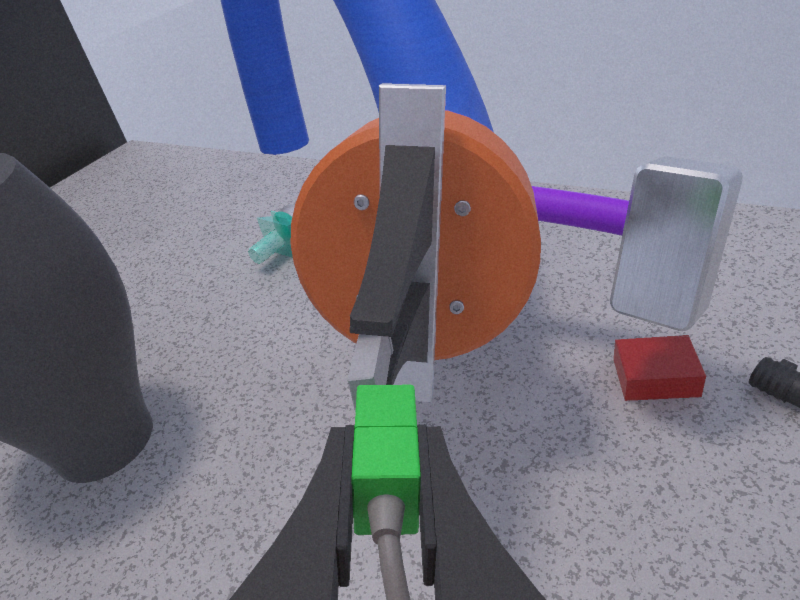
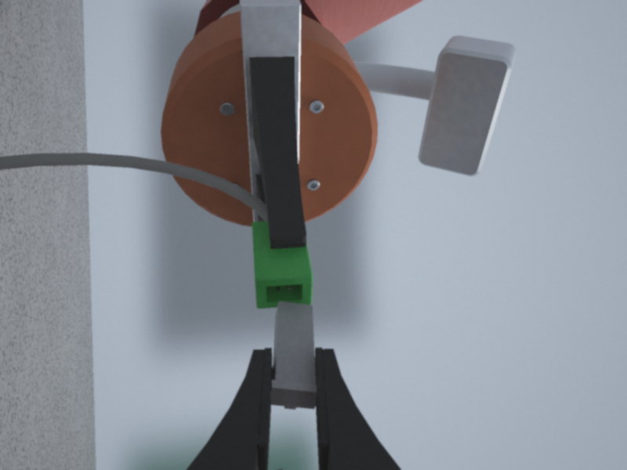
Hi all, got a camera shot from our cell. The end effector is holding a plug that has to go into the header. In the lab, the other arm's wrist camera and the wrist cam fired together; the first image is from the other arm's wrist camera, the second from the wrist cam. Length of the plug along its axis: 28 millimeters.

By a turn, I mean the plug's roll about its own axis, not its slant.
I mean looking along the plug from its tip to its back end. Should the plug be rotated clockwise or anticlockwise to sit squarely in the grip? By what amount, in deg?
Clockwise, 10°
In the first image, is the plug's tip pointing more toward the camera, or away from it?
Toward
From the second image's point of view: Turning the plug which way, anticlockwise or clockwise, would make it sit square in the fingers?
Anticlockwise
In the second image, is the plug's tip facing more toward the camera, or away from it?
Away
